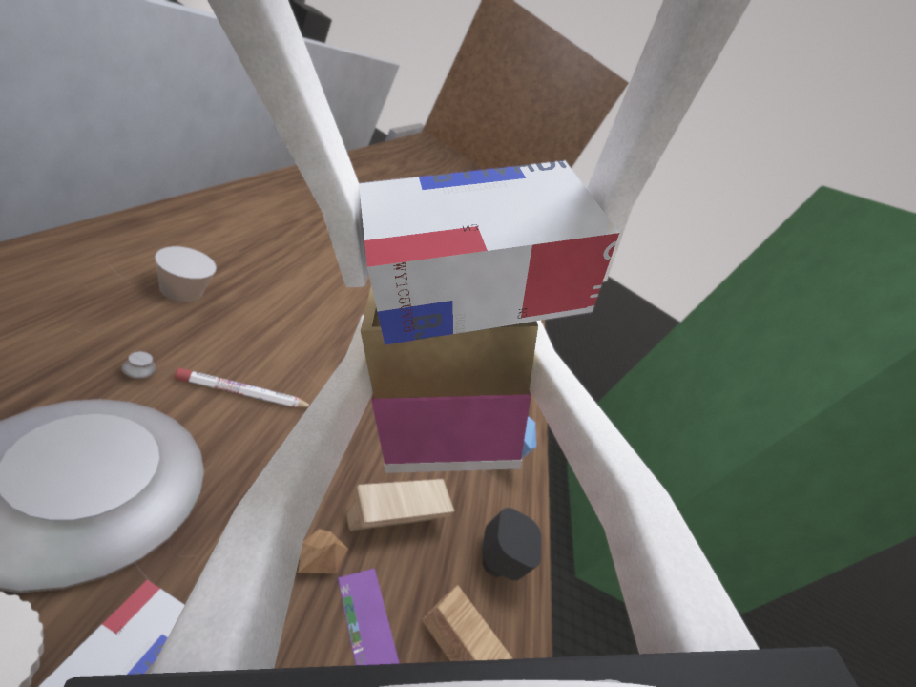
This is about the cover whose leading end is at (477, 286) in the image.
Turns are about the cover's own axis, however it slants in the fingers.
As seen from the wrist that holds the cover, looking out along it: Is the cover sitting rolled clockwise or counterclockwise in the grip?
Counterclockwise
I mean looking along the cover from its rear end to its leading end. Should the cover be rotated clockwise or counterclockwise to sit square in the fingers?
Clockwise
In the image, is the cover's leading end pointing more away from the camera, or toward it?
Away
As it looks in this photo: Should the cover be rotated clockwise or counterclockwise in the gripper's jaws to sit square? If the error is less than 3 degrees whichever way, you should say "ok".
Clockwise
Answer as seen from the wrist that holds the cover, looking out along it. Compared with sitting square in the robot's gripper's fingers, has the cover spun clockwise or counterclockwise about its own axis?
Counterclockwise
